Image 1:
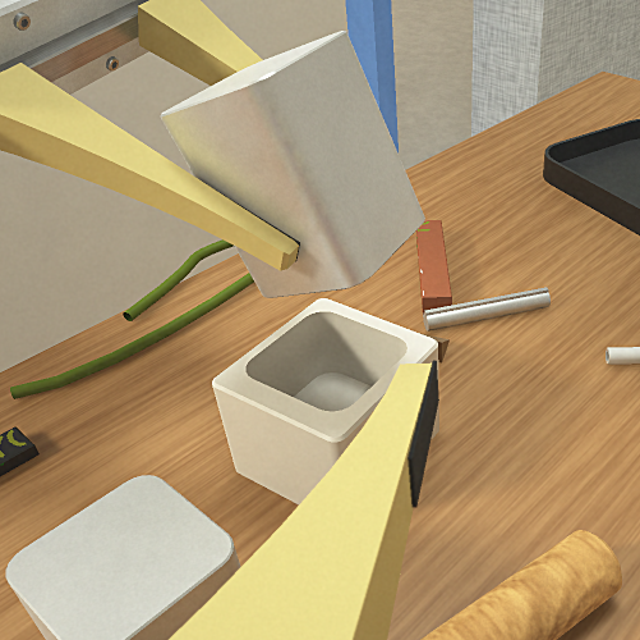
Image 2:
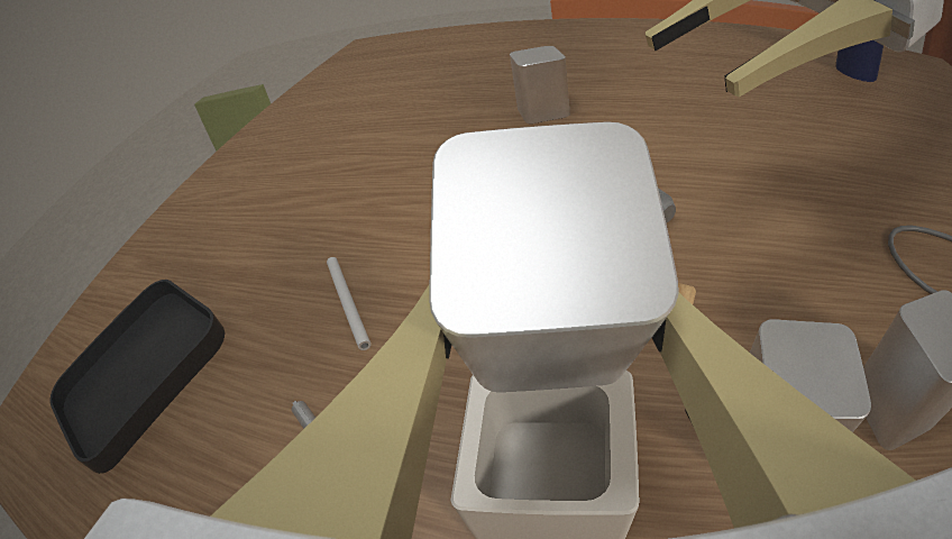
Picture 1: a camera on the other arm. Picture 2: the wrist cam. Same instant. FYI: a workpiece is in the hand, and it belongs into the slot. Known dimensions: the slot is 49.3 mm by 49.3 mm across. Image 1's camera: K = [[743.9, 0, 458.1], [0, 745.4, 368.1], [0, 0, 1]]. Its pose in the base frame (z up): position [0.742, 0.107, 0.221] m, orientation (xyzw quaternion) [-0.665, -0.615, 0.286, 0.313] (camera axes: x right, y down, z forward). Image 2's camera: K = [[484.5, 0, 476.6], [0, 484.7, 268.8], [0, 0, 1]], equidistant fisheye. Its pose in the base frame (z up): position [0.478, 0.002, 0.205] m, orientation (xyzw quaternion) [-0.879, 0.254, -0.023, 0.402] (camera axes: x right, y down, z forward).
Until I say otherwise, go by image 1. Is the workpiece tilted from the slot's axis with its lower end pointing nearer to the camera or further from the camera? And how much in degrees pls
12.4° nearer
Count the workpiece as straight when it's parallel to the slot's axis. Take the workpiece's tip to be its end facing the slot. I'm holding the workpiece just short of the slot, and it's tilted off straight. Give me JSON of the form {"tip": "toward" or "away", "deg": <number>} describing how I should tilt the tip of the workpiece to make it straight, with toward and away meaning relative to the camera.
{"tip": "away", "deg": 12.4}
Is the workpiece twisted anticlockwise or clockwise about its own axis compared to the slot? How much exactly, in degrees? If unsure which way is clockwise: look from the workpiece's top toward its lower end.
5.3° anticlockwise
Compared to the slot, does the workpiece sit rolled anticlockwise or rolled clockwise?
anticlockwise
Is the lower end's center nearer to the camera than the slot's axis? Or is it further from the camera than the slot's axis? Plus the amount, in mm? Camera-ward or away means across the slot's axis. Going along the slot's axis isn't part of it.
13.6 mm nearer
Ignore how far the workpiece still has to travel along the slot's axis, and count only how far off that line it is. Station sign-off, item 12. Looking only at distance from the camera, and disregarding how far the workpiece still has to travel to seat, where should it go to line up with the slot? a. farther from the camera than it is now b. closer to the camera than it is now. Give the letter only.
a
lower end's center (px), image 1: (345, 257)
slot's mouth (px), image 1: (327, 357)
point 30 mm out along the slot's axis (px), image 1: (318, 292)
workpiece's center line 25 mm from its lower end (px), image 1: (310, 187)
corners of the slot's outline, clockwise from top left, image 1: (235, 371), (318, 306), (416, 344), (338, 417)
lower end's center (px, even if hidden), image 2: (547, 315)
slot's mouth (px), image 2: (544, 439)
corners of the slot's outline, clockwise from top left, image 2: (487, 384), (608, 383), (610, 500), (471, 497)
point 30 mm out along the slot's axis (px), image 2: (539, 398)
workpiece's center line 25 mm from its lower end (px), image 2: (547, 286)
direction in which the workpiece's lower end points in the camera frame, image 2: [0.13, 0.40, 0.91]
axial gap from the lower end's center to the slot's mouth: 51.9 mm
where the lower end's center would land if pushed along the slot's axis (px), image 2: (554, 401)
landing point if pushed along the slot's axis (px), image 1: (358, 376)
